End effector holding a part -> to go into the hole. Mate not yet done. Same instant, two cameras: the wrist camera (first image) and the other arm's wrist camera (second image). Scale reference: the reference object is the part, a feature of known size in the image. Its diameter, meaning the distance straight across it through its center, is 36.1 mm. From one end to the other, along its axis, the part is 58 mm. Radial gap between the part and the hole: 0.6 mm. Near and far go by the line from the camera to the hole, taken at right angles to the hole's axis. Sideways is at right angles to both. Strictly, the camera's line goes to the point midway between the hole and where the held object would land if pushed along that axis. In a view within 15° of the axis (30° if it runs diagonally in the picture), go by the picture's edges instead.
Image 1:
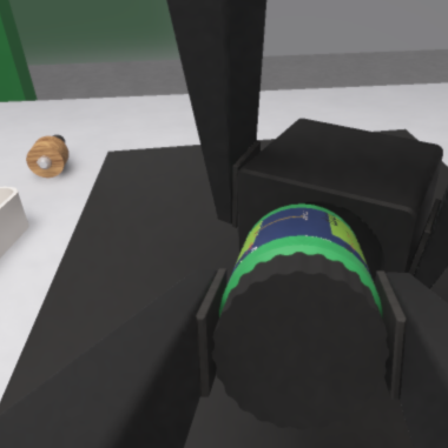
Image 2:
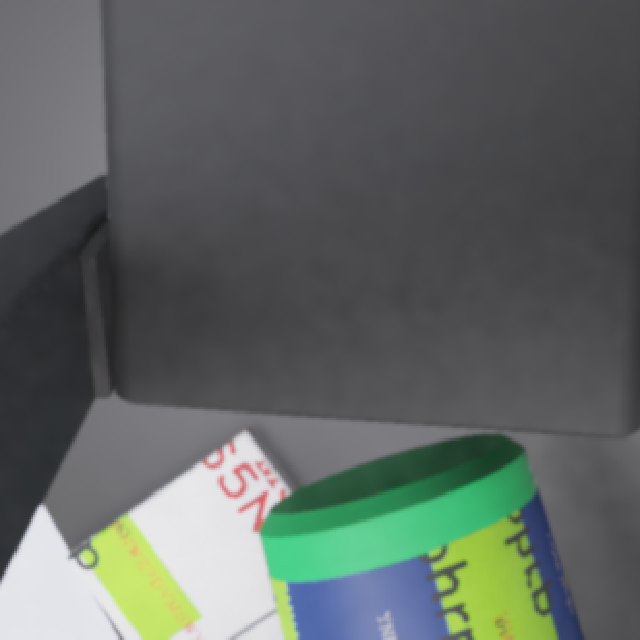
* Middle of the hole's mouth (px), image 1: (325, 254)
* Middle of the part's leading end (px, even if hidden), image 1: (301, 260)
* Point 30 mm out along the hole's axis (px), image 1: (290, 310)
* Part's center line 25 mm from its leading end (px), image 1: (301, 291)
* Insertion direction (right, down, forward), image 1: [0.38, -0.53, 0.76]
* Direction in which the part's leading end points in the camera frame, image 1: [0.01, -0.29, 0.96]
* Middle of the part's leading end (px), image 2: (388, 470)
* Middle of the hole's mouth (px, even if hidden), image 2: (417, 342)
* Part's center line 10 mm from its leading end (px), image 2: (410, 549)
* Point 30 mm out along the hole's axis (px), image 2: (412, 544)
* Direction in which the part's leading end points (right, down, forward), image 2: [-0.28, -0.94, 0.21]
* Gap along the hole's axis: 15.2 mm
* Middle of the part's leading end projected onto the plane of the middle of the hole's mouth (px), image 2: (390, 361)
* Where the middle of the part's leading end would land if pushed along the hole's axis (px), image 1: (318, 235)
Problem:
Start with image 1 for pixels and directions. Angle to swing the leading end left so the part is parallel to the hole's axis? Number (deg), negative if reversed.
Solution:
-11
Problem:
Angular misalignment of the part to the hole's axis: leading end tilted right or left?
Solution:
Left
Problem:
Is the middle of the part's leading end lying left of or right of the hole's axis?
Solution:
Left
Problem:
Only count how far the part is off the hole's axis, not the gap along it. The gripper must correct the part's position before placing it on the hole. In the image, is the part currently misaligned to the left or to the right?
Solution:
To the left
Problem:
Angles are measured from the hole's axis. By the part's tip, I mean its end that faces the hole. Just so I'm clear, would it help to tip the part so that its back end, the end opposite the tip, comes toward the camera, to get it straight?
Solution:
No
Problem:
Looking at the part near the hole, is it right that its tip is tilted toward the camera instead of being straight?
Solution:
No
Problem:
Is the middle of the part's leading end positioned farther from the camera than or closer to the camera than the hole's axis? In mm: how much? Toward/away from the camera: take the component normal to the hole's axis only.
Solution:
5.1 mm closer
